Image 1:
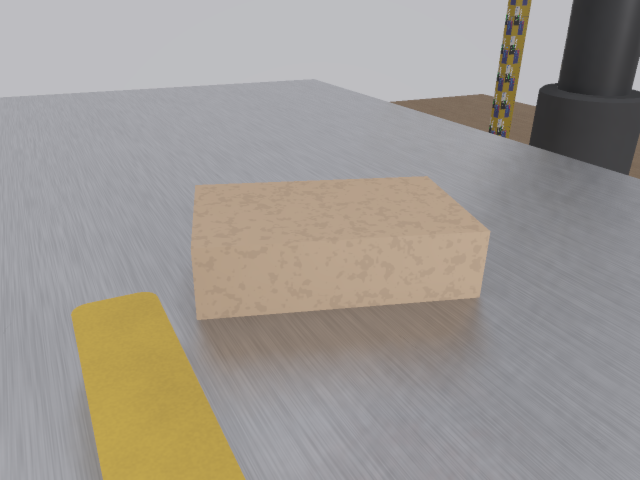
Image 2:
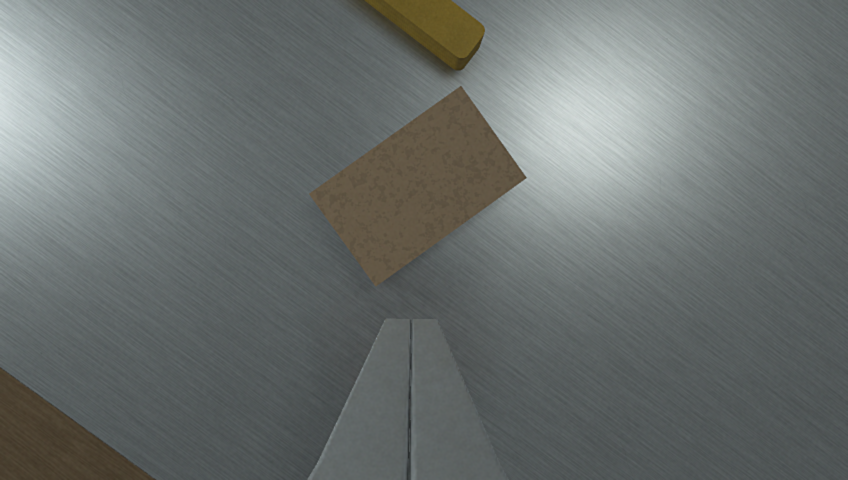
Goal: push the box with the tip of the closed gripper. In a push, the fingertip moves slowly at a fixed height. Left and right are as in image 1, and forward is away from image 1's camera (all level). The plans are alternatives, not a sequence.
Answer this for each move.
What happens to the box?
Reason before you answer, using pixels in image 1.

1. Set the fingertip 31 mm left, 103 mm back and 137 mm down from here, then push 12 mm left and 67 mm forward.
Center of mass: (328, 237)
Path: (316, 332) to (286, 236)
Looking along the push, its line passes 14 mm left of the center of mass.
Pushing on the left turns it clockwise.
Answer: It slides, and turns clockwise by about 45° (seen from above).

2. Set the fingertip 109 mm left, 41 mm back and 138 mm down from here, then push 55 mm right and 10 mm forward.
Center of mass: (328, 237)
Path: (117, 239) to (262, 231)
Looking along the push, its line passes 22 mm left of the center of mass.
Pushing on the left turns it clockwise.
Answer: It slides, and turns clockwise by about 25° (seen from above).

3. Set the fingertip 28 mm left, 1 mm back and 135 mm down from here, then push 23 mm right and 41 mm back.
Center of mass: (328, 237)
Path: (323, 201) to (383, 239)
Looking along the push, its line passes 22 mm left of the center of mass.
Pushing on the left turns it clockwise.
Answer: It slides, and turns clockwise by about 30° (seen from above).
